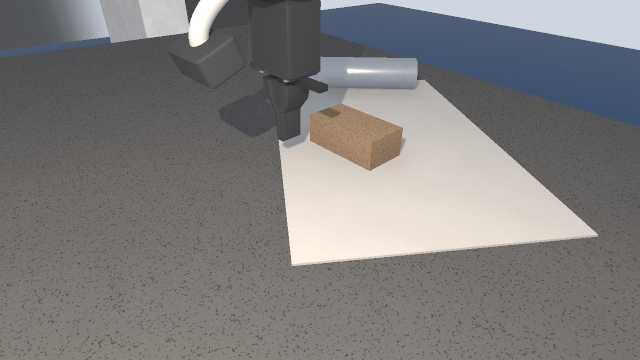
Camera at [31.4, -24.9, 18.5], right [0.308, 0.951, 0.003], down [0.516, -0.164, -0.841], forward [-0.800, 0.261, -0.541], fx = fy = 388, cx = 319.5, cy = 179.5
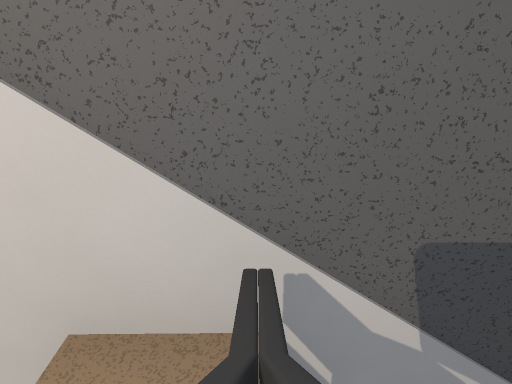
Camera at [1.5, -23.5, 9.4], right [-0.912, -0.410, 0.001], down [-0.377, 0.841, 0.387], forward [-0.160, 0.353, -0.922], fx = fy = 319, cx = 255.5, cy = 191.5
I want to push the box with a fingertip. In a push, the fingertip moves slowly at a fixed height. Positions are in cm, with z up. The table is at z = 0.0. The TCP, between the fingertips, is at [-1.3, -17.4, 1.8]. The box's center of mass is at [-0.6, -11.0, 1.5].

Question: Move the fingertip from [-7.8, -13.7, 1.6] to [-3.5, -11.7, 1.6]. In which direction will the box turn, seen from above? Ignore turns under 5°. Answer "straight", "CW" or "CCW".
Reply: straight
